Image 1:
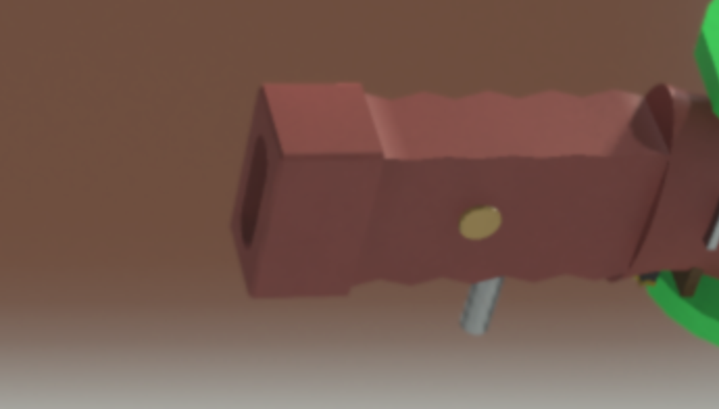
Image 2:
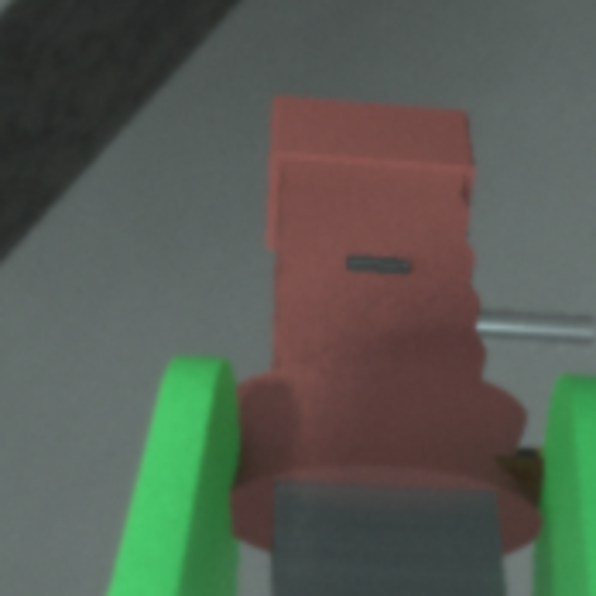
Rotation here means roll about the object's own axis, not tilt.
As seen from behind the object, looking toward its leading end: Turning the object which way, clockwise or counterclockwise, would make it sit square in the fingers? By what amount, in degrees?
counterclockwise, 3.9 deg
